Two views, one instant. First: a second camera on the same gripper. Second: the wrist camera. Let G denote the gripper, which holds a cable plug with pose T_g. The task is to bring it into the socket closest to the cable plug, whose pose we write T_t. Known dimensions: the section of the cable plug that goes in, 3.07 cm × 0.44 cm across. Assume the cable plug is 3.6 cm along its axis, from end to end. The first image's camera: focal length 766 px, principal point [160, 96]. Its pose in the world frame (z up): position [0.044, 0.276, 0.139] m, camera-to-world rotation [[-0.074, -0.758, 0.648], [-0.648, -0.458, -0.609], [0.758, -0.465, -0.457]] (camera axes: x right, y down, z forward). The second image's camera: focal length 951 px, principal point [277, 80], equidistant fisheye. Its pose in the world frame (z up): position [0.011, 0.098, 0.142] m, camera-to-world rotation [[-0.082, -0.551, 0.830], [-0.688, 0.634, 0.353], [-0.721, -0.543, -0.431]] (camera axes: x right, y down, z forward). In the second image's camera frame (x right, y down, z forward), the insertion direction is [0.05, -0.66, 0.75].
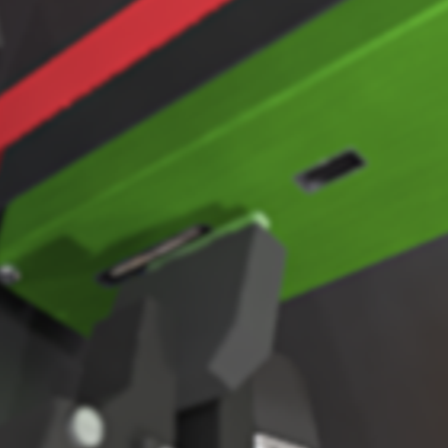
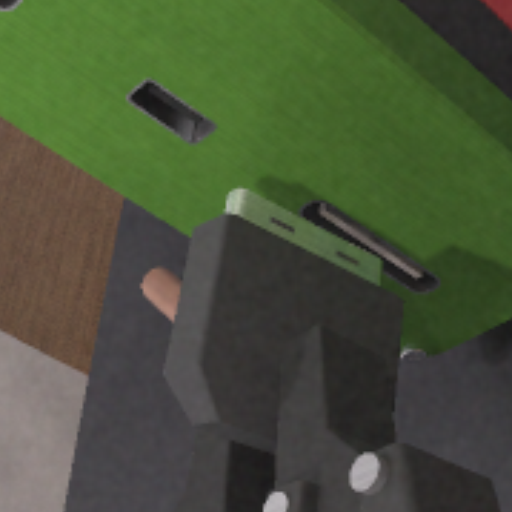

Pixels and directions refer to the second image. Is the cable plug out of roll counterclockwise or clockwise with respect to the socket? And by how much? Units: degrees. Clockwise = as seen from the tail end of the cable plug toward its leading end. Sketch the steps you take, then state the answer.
Across its leading end, its midline runs from [232, 189] to [377, 264]
Matched to the socket, that would run from [236, 187] to [373, 265]
So it's rolled about 3° counterclockwise
Answer: 3° counterclockwise
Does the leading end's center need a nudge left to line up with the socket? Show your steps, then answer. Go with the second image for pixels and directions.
Leading end at [308, 229], socket at [373, 249]
Gap along the axis ≈ 4.0 mm
Pushed straight in, it lands at [309, 210]
Its miss has a component of 63.8 px left
Scale that way ≈ 6.08 px/mm
Offset = 63.8 / 6.08 = 10.5 mm
Answer: no
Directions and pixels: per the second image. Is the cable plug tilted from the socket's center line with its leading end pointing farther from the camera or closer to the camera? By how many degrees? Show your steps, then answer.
If it were straight, the cable plug would be seen about 50° from end-on
It's seen about 62° from end-on
Its tail end leans 62 - 50 = 12° farther from the camera, so its leading end points closer to the camera
Answer: 12° closer
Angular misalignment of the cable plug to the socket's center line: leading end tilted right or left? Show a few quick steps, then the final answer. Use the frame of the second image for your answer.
Leading end at [308, 229]
10 mm back along its center line: [300, 286]
If it were straight, that would be at [307, 279]
The difference has a component of 6.8 px left
At about 6.58 px/mm, that's 6.8 / 6.58 = 1.0 mm
Its tail end leans asin(1.0 / 10) = 6° that way, so its leading end points right
Answer: right
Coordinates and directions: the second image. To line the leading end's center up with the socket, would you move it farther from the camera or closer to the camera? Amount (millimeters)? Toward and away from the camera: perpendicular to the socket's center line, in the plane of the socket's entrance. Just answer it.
10.3 mm farther
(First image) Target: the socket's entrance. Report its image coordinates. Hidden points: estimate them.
[153, 257]
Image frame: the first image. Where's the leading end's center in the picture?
[205, 245]
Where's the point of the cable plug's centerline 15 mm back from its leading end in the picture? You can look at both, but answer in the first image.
[189, 302]
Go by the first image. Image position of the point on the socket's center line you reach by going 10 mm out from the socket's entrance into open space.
[150, 297]
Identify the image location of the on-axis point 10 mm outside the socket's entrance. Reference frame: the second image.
[374, 297]
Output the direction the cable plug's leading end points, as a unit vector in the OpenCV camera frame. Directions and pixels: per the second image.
[0.14, -0.79, 0.59]
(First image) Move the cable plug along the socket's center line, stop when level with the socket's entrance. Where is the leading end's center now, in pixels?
[205, 229]
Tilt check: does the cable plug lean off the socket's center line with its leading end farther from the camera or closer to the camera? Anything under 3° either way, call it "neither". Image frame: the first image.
farther
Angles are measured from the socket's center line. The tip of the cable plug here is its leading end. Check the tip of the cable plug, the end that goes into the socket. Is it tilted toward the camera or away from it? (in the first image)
Away from it
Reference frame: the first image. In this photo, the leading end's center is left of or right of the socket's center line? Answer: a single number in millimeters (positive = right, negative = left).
10.7
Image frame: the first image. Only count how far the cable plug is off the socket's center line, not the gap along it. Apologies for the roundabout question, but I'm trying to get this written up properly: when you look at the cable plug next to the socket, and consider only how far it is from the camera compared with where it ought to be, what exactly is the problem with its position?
It's too close to the camera
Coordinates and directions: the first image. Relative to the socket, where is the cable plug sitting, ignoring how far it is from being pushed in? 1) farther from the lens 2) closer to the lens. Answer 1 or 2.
2
